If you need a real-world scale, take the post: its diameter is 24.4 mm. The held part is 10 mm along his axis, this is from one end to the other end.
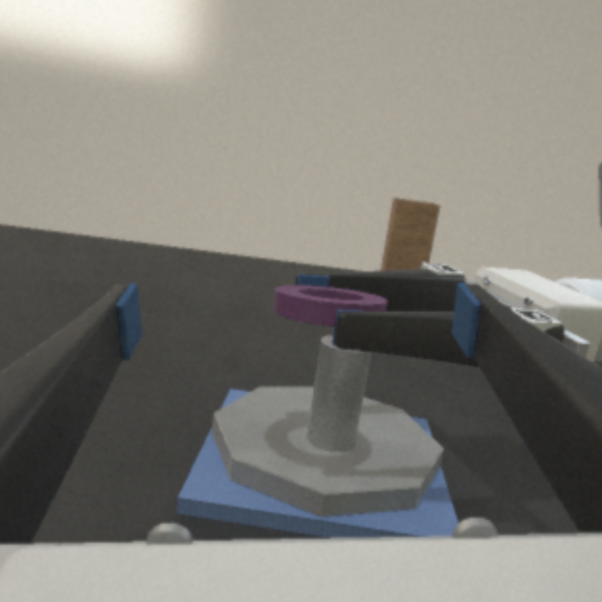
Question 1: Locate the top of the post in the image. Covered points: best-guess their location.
[346, 343]
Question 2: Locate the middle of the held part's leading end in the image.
[328, 316]
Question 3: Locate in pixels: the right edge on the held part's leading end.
[384, 322]
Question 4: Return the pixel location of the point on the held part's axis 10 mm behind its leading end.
[331, 294]
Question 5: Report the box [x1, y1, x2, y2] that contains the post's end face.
[321, 334, 372, 352]
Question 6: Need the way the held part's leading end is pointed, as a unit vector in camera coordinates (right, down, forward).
[-0.10, 0.98, 0.16]
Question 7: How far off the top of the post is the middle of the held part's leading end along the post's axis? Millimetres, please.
14.3 mm
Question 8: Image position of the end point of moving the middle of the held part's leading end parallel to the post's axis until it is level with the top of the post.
[324, 346]
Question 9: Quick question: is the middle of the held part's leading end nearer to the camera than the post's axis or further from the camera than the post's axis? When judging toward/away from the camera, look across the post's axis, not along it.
nearer
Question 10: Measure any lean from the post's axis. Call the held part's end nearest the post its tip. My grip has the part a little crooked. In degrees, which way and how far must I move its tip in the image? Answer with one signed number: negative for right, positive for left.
2.5°
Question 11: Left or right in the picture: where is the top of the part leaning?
Left
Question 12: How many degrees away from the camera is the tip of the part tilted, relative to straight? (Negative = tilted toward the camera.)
-5.7°
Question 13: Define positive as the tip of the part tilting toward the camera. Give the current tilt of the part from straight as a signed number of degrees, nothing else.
5.7
